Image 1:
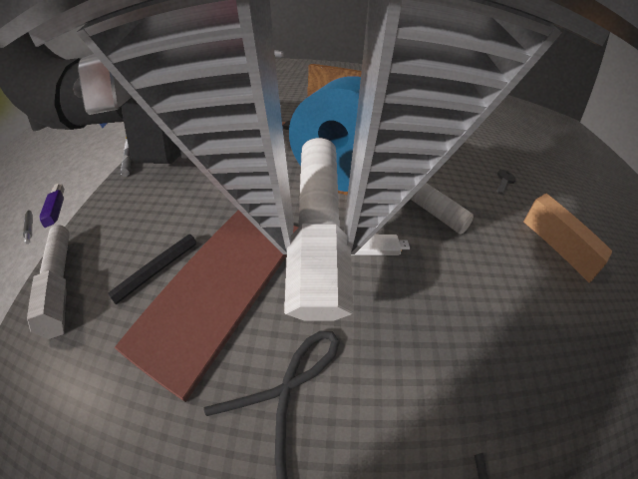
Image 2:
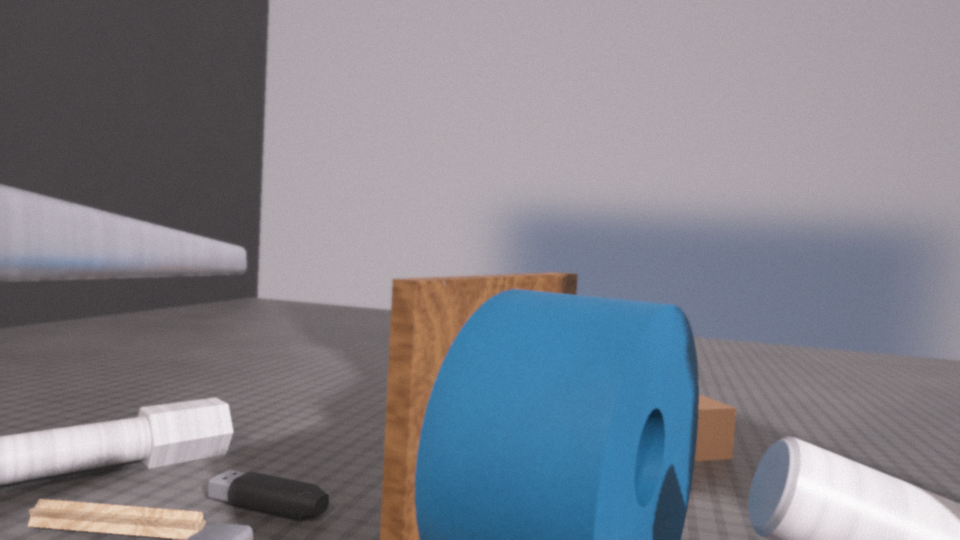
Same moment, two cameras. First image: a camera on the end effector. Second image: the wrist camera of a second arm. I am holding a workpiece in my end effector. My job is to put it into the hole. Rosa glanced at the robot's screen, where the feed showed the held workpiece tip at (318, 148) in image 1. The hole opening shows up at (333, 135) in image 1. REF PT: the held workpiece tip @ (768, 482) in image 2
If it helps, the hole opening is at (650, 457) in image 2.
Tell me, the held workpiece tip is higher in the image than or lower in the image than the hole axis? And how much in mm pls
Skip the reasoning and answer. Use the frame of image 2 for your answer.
0.1 mm higher

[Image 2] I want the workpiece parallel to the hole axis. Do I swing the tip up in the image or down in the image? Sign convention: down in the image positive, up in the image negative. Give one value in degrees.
+10

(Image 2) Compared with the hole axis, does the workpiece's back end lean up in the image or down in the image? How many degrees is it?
10° down

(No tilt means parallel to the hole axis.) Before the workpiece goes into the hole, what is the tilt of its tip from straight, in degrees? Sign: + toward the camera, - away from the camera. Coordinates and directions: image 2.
+26°

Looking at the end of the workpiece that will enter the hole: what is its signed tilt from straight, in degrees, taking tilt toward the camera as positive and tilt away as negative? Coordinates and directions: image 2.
26°
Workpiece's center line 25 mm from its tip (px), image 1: (318, 186)
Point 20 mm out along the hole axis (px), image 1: (320, 149)
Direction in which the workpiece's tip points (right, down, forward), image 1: [0.00, -0.88, 0.47]
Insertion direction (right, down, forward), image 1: [0.35, -0.64, 0.68]
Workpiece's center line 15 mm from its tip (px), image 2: (856, 519)
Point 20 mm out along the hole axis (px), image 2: (765, 482)
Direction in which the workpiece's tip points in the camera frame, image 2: [-0.92, -0.36, 0.15]
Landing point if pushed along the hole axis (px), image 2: (649, 455)
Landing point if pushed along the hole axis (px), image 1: (331, 134)

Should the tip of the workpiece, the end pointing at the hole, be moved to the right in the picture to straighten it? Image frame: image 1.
Yes

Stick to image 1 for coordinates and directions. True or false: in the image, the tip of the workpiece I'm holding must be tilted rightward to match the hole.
True
